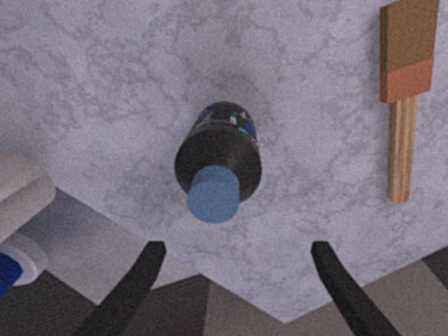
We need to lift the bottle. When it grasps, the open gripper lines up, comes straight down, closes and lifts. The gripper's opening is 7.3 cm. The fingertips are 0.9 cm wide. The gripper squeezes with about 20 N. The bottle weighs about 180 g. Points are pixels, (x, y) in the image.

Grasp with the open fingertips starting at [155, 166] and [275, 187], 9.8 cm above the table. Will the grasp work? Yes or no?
Yes
